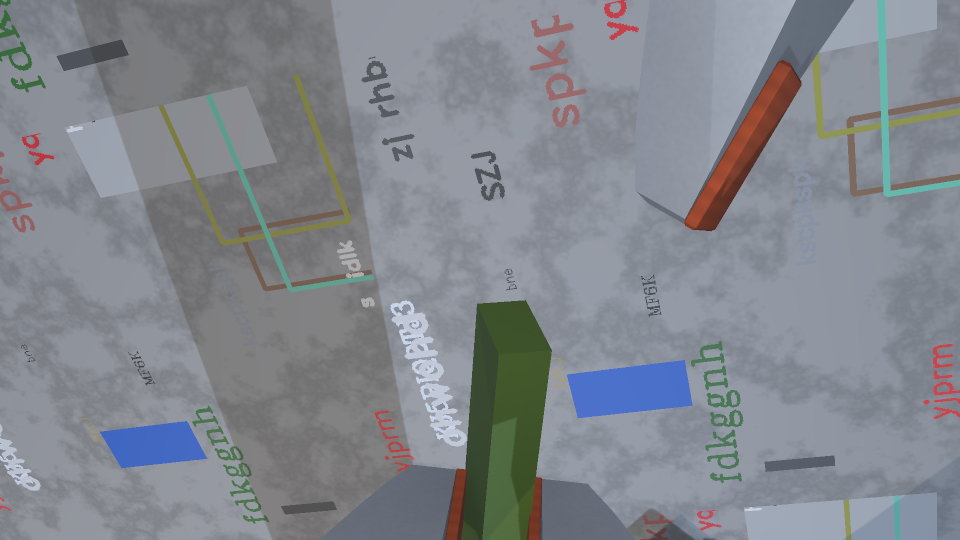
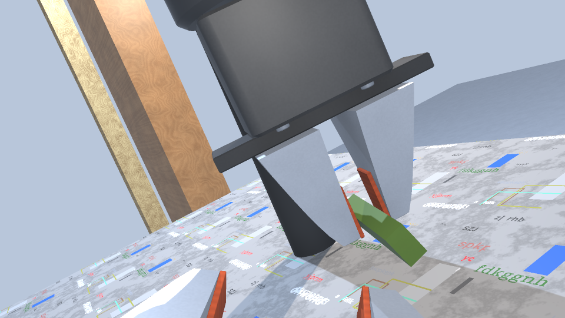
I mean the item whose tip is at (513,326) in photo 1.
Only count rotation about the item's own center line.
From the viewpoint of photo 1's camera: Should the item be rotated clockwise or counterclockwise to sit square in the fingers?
Clockwise

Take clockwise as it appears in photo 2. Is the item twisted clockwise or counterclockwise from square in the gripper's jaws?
Counterclockwise
